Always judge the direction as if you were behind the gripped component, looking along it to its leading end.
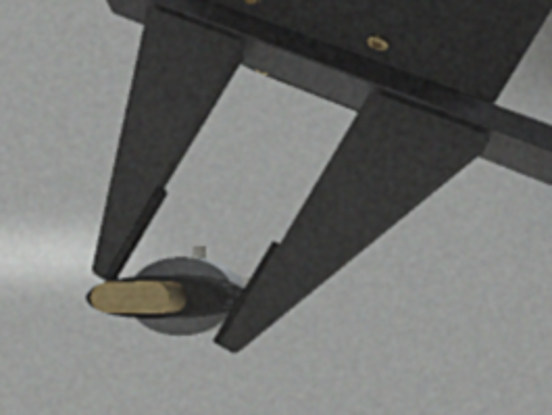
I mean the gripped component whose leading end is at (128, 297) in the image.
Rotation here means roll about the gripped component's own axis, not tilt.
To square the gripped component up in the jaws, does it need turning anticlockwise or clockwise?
anticlockwise

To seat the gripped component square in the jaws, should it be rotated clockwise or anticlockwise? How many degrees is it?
29° anticlockwise
